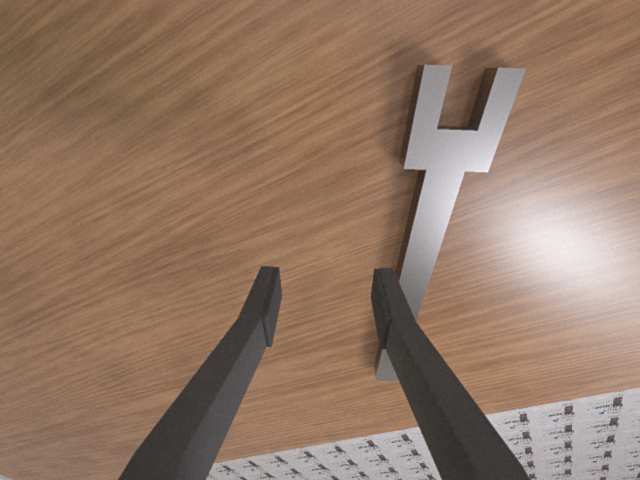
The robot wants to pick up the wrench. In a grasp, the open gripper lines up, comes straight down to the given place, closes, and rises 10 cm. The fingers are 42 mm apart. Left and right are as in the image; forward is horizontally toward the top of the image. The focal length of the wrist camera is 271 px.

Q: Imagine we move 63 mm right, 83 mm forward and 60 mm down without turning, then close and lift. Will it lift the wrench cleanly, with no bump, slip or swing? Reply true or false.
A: false

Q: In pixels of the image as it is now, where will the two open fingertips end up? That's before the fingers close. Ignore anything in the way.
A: [416, 70] and [504, 69]
